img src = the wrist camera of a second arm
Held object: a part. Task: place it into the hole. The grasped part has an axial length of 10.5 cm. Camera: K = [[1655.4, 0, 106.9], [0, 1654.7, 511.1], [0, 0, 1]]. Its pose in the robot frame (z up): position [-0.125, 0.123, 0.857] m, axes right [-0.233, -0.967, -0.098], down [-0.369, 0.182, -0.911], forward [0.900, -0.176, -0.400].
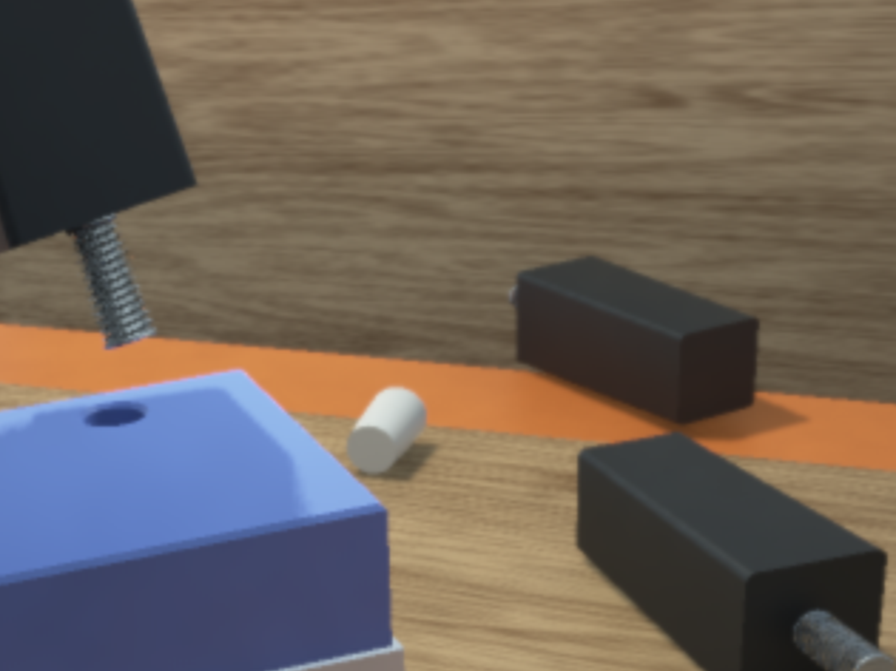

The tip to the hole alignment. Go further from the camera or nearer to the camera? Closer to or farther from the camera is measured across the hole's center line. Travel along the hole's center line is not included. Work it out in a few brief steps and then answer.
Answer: Tip at (130, 341), hole at (113, 413)
Gap along the axis ≈ 12.4 mm
Pushed straight in, it lands at (136, 407)
Its miss has a component of 4.3 px further from the camera
Scale that way ≈ 1.93 px/mm
Offset = 4.3 / 1.93 = 2.2 mm
=> nearer
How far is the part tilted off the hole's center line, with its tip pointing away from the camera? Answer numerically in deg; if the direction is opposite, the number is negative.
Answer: -13
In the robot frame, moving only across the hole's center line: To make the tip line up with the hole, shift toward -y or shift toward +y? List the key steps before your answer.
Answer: Move to the right ≈ -4.3 mm, along [-0.21, -0.98, 0.00]
Move further from the camera ≈ -2.2 mm, along [0.98, -0.21, 0.00]
y: -4.3 × -0.98 + -2.2 × -0.21 = 4.7 mm
=> +y
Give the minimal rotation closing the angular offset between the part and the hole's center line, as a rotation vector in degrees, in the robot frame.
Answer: [10, -16, 0]
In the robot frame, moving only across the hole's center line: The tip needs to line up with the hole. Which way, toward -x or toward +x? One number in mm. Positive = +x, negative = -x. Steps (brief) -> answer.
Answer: Move to the right ≈ -4.3 mm, along [-0.21, -0.98, 0.00]
Move further from the camera ≈ -2.2 mm, along [0.98, -0.21, 0.00]
x: -4.3 × -0.21 + -2.2 × 0.98 = -1.3 mm
=> -1.3
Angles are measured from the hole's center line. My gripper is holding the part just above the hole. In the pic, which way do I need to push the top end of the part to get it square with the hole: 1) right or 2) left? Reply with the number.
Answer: 1
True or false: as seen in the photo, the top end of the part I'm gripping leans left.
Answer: True
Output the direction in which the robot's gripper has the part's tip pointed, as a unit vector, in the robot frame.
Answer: [-0.27, -0.17, -0.95]
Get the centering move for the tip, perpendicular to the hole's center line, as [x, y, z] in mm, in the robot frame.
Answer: [-1.3, 4.7, 0.0]
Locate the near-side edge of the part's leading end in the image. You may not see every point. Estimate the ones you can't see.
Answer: (129, 344)
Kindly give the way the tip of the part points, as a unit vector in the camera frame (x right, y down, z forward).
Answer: [0.32, 0.93, 0.17]
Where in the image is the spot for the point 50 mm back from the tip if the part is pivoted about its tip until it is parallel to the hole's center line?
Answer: (102, 51)
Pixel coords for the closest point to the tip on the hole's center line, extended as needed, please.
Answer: (106, 347)
